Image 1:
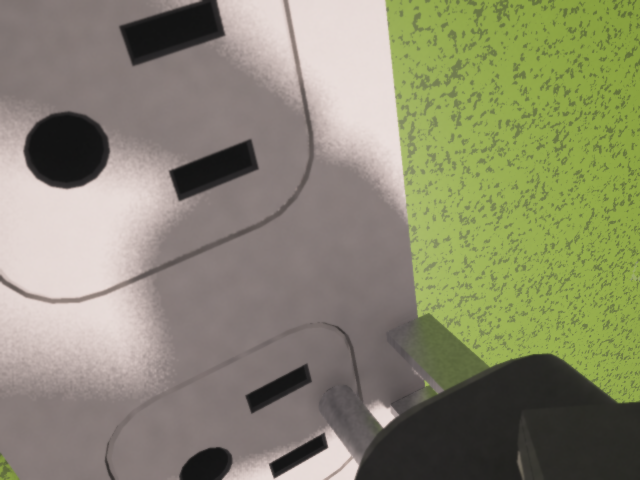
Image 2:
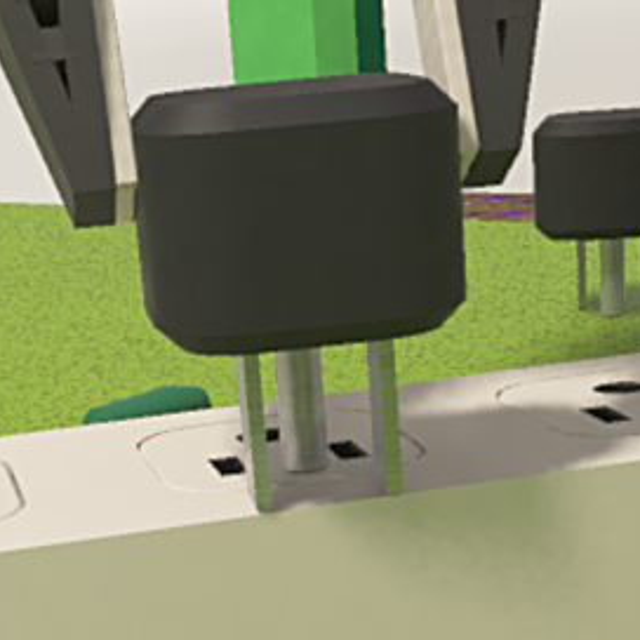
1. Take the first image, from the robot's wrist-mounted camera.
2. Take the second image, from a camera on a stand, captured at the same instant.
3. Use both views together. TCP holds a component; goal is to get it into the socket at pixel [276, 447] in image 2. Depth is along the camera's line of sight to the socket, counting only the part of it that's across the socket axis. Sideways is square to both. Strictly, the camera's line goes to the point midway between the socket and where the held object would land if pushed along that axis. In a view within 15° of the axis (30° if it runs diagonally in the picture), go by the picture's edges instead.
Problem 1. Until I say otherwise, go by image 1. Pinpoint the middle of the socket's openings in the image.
(251, 444)

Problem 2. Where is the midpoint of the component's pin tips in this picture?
(373, 378)

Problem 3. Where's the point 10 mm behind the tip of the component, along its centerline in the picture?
(420, 431)

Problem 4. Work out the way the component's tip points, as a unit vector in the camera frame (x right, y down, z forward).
[-0.47, -0.45, 0.76]

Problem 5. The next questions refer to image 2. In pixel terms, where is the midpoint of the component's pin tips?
(316, 483)

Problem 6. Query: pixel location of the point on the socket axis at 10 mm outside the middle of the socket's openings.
(269, 355)

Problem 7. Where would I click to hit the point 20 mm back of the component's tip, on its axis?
(300, 281)

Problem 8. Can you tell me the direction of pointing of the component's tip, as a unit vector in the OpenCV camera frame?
[0.08, 0.94, 0.34]

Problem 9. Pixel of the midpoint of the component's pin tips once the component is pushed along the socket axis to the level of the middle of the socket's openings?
(316, 485)

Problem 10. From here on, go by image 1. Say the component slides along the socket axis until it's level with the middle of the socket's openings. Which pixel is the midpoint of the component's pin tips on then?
(373, 377)

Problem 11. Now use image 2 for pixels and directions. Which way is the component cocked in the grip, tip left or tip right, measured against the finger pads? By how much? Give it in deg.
0°

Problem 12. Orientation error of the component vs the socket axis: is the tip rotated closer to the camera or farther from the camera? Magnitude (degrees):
0°

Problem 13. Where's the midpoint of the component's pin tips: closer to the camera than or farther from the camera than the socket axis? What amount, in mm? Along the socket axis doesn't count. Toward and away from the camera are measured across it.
16.7 mm closer

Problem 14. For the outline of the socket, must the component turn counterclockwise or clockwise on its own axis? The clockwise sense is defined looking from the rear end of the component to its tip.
counterclockwise
